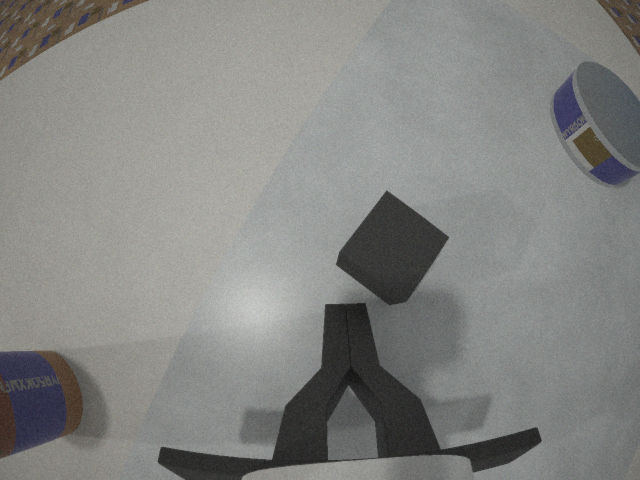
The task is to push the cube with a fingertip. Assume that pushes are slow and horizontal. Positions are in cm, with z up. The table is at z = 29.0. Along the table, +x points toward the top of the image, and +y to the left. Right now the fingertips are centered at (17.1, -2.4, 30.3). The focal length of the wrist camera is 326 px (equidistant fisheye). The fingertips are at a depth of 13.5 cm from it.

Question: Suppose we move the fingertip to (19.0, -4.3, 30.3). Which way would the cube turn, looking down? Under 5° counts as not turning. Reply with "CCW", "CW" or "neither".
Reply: CCW

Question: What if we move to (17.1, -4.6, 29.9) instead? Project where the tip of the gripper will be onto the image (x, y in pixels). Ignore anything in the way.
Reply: (393, 314)

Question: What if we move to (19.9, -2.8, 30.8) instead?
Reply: (355, 247)
